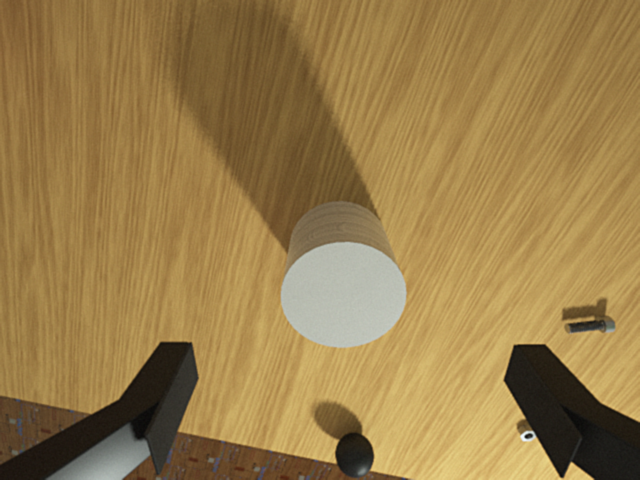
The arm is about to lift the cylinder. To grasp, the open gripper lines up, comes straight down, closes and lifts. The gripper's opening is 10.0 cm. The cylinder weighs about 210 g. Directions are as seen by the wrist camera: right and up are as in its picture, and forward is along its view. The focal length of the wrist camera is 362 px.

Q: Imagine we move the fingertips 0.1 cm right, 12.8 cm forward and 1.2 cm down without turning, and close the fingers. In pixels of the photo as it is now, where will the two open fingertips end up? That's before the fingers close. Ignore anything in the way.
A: (262, 315) and (410, 316)

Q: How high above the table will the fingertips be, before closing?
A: 3.2 cm

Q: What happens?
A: It slips out as the fingers close.

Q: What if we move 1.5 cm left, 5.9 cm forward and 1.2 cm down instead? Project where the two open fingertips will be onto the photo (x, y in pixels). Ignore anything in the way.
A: (207, 344) and (414, 345)

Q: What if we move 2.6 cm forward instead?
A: (218, 338) and (473, 339)
